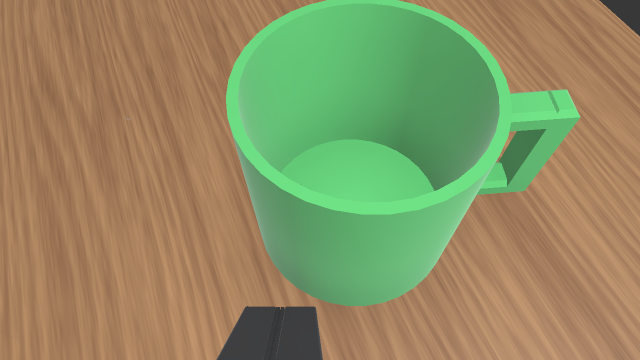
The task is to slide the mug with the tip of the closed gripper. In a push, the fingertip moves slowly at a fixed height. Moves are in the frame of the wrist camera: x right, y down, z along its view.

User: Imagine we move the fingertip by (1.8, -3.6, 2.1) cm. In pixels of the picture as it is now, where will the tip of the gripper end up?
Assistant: (347, 183)

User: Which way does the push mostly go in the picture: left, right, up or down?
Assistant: up

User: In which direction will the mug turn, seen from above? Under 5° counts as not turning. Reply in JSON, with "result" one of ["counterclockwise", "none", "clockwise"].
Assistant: {"result": "none"}

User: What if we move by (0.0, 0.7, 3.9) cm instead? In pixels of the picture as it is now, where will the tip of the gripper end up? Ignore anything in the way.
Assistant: (290, 309)

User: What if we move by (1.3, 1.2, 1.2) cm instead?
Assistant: (331, 355)
